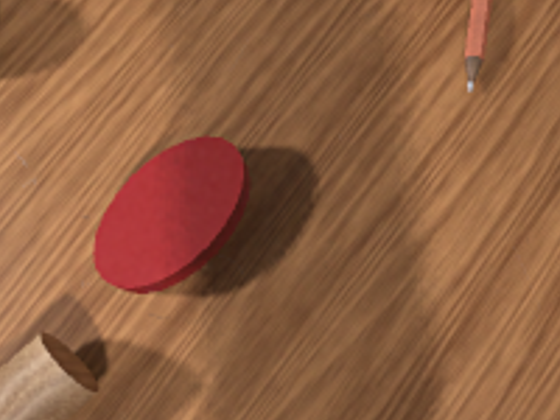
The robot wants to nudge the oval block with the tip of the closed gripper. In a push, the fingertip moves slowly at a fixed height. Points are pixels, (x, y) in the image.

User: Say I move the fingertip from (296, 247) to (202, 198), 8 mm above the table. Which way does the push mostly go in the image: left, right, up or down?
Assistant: left

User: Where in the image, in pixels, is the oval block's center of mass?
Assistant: (175, 215)

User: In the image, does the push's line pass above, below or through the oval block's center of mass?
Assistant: Above it

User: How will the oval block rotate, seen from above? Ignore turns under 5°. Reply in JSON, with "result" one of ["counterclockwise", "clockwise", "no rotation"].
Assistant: {"result": "counterclockwise"}
